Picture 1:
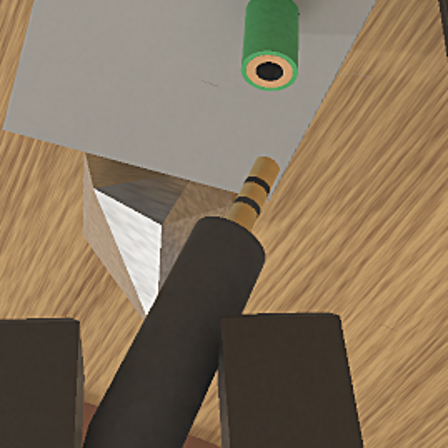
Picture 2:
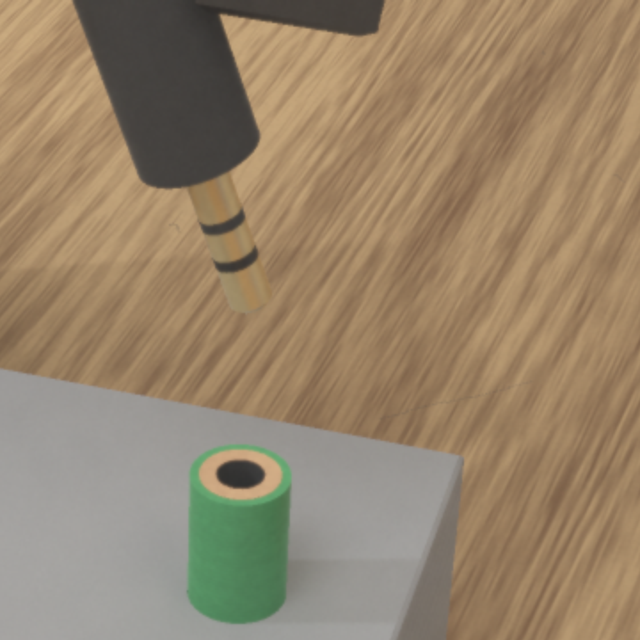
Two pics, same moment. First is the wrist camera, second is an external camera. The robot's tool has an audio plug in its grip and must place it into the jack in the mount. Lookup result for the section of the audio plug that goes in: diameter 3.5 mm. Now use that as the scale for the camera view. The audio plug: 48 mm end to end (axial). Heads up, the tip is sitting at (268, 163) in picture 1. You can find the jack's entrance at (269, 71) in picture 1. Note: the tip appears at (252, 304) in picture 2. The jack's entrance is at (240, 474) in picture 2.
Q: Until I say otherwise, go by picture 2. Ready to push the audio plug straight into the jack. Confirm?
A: No. Tilt the audio plug's tail end 18.6 degrees right, pivoting on its tip. Move the audio plug 0.5 mm left. Then slide it straight in.
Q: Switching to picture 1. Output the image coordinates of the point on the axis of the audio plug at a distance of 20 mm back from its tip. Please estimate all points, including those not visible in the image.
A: (210, 283)
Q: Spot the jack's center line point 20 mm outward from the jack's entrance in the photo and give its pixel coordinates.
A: (264, 181)
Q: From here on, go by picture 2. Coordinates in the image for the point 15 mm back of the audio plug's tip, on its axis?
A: (194, 141)
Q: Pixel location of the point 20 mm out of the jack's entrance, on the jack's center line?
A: (247, 269)
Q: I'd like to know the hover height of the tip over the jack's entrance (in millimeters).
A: 16.8
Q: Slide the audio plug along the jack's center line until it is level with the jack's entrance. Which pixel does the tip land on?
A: (246, 474)
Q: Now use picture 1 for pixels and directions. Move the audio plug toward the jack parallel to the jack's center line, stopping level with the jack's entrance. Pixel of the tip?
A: (273, 71)
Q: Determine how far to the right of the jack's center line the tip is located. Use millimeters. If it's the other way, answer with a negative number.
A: 0.5
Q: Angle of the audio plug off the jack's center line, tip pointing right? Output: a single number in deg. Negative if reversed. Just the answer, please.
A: 18.6
